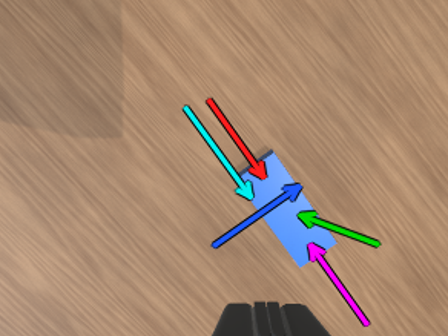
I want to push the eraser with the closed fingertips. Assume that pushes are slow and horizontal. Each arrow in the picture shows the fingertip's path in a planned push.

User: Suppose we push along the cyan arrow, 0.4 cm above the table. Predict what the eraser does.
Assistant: It slides, and turns counterclockwise by about 15° (seen from above).
